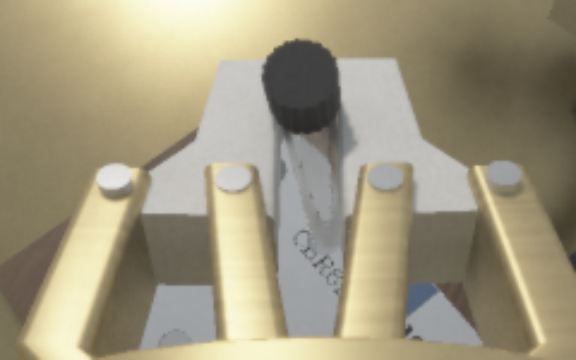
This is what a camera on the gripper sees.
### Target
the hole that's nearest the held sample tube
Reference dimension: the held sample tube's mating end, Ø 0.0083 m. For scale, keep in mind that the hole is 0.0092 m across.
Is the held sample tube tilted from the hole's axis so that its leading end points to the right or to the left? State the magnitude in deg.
3.6° right
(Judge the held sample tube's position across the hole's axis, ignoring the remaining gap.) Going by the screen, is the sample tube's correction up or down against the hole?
The correction is up on the screen.
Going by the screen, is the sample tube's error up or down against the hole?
The error is down on the screen.
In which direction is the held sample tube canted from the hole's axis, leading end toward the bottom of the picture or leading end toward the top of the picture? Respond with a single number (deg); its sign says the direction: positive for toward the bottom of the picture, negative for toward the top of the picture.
-0.3
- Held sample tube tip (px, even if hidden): (328, 232)
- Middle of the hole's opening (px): (324, 238)
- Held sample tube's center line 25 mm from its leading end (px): (323, 202)
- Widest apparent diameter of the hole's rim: 36 px
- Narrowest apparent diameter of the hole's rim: 35 px
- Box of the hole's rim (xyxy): [306, 220, 343, 255]
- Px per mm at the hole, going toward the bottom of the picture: 3.8
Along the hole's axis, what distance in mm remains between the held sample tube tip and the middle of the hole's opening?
Can't tell exactly when looking along the axis: about 9 to 31 mm. A look from the side would help.
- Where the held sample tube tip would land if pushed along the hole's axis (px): (327, 248)
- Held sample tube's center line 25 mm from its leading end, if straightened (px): (330, 202)
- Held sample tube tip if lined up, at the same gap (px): (326, 220)
